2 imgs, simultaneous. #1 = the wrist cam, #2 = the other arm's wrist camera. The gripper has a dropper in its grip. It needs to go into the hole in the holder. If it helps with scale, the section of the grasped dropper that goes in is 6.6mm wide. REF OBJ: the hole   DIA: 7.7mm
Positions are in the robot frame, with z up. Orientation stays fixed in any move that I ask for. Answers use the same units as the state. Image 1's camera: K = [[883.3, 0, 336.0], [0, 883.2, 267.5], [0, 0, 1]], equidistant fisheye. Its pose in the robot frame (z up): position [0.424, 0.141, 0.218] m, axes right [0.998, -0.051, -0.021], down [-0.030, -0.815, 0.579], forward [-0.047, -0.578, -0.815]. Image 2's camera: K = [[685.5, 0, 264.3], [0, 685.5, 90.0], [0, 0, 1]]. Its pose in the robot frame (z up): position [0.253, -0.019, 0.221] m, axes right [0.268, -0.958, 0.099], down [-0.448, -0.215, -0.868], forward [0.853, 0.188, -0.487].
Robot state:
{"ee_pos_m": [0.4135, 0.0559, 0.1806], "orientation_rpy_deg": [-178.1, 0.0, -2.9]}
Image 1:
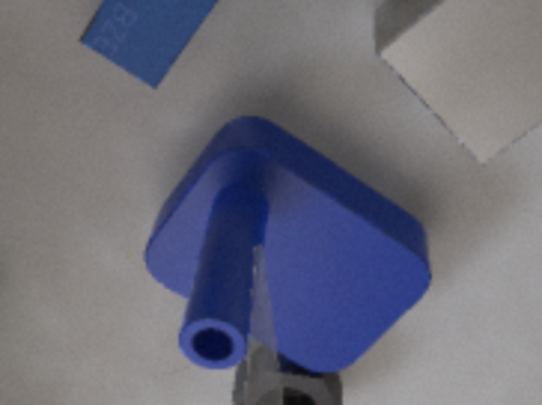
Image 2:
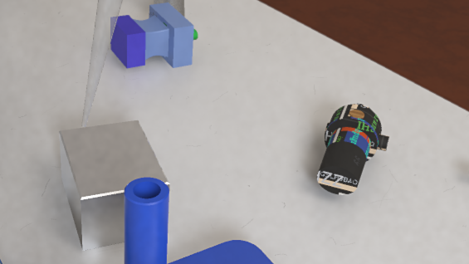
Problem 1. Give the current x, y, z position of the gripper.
[0.4135, 0.0559, 0.1806]
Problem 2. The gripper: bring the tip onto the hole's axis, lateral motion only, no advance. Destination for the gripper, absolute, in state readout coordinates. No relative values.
[0.4018, 0.0306, 0.1806]
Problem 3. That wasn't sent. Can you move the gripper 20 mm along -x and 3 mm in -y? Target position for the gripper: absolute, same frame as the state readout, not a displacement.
[0.3935, 0.0529, 0.1806]
